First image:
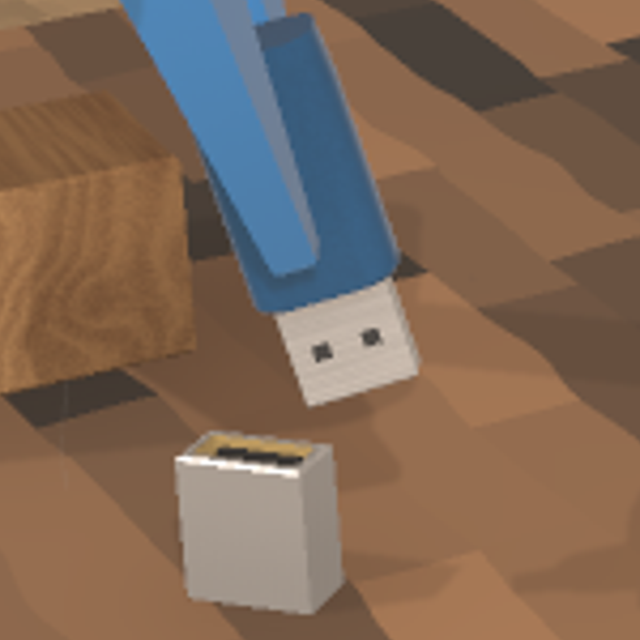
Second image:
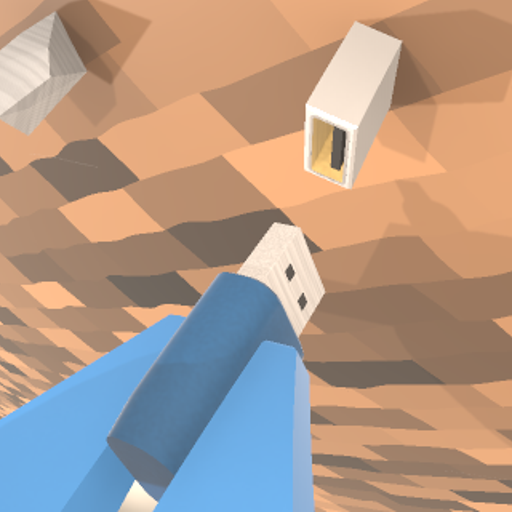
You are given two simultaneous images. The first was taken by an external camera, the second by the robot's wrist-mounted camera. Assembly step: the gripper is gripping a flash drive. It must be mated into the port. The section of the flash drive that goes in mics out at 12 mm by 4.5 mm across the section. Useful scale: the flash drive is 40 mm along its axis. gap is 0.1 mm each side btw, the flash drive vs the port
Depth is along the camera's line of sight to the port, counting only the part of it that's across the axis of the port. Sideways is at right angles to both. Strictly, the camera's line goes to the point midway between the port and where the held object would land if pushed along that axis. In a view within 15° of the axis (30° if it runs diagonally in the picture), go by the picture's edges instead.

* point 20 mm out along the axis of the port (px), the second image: (268, 275)
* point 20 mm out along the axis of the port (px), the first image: (239, 278)
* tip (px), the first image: (364, 383)
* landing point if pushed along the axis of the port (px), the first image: (370, 465)
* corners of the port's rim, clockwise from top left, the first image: (191, 453), (213, 434), (316, 447), (294, 466)
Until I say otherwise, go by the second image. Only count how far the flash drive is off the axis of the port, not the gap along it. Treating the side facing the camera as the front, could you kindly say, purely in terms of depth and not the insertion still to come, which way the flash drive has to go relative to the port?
Toward the front
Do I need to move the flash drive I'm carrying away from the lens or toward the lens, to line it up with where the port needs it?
I need to move it toward the lens.
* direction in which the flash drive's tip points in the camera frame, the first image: [0.24, 0.92, 0.31]
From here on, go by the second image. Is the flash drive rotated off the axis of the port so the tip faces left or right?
right
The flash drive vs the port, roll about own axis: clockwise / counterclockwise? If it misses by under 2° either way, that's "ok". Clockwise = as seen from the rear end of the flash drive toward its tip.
counterclockwise
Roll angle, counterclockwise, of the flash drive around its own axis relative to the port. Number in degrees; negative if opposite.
24.8
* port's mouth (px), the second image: (328, 151)
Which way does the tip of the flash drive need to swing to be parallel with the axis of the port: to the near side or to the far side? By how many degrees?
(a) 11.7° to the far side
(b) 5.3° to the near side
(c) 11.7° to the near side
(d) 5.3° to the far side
c
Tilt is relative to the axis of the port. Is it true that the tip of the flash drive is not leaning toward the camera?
Yes
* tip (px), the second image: (300, 257)
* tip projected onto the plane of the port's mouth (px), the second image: (324, 204)
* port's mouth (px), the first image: (253, 450)
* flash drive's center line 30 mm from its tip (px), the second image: (196, 418)
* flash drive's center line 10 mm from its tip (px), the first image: (335, 300)
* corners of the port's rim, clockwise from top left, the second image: (313, 116), (346, 131), (342, 183), (311, 169)
